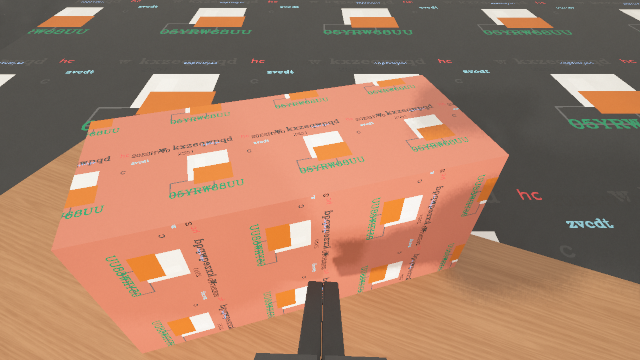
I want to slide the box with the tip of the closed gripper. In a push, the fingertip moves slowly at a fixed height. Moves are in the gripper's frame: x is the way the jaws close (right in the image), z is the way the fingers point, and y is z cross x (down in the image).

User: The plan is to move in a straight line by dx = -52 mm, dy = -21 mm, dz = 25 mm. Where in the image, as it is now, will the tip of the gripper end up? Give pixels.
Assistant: (226, 237)

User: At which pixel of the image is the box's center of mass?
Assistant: (293, 202)

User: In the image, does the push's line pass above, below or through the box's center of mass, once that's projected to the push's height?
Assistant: Below it

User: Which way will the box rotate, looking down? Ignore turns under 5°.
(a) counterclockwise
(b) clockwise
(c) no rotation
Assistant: b

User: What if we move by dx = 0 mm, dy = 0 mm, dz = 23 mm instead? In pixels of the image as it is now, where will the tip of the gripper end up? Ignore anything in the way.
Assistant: (323, 280)

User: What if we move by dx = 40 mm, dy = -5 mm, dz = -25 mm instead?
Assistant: (426, 315)

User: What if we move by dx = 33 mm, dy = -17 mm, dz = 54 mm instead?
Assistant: (378, 236)

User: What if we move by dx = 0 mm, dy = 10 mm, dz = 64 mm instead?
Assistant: (323, 273)

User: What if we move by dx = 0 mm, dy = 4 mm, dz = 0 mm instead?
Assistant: (322, 305)

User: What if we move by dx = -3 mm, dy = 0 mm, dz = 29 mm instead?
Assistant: (317, 276)
